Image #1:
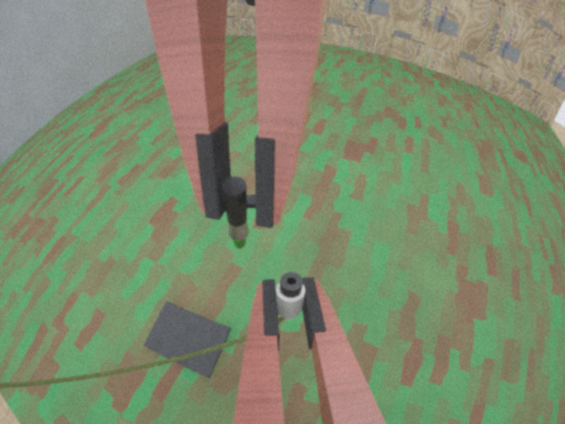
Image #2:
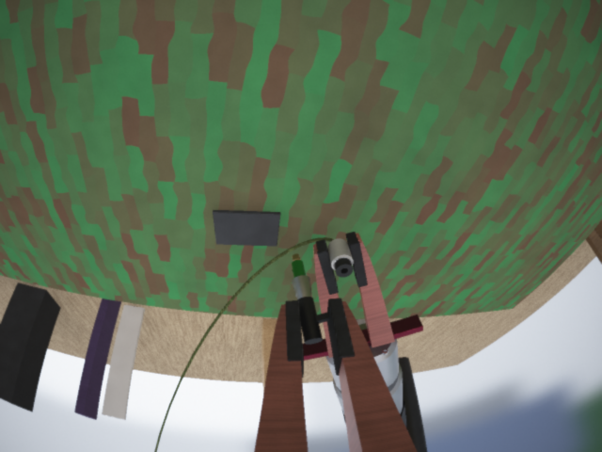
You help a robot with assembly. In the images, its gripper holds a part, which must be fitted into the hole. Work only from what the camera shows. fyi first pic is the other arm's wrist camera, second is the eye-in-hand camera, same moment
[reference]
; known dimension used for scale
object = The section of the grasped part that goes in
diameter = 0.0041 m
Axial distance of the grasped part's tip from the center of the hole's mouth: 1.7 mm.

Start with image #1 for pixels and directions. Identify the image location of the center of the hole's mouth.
(291, 281)
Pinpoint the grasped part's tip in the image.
(240, 245)
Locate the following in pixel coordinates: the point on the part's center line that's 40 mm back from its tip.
(235, 199)
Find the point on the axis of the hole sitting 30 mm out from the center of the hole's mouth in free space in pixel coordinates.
(296, 231)
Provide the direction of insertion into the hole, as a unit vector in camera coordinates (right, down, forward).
[-0.01, 0.78, 0.63]
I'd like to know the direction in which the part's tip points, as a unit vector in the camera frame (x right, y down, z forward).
[-0.06, 0.53, 0.85]
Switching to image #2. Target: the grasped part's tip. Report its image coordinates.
(295, 255)
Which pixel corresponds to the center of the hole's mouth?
(344, 270)
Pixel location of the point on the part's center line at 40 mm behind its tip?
(310, 325)
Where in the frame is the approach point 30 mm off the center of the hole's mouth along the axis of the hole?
(354, 309)
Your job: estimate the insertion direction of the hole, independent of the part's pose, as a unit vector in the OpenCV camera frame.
[-0.04, -0.55, 0.83]
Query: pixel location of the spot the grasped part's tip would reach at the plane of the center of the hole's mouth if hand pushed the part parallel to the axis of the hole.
(295, 253)
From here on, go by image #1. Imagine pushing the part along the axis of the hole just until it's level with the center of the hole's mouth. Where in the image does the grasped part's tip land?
(240, 248)
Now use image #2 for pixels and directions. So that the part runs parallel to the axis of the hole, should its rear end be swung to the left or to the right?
Left
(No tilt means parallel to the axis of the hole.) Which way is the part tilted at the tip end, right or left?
Left
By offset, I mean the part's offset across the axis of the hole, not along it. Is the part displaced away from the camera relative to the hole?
No
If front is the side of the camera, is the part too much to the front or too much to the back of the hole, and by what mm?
Too much to the front, 19.5 mm.
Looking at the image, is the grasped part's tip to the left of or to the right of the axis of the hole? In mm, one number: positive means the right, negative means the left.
-25.4
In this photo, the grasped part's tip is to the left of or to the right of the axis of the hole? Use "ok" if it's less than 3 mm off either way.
Left
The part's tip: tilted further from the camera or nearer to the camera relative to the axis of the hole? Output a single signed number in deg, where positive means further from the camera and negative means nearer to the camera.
-19
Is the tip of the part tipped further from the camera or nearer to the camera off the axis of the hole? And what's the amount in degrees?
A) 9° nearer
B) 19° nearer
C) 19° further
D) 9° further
B
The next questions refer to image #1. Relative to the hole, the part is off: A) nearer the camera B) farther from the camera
B
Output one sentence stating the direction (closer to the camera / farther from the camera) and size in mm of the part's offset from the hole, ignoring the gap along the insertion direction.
The part is 21.2 mm farther from the camera.
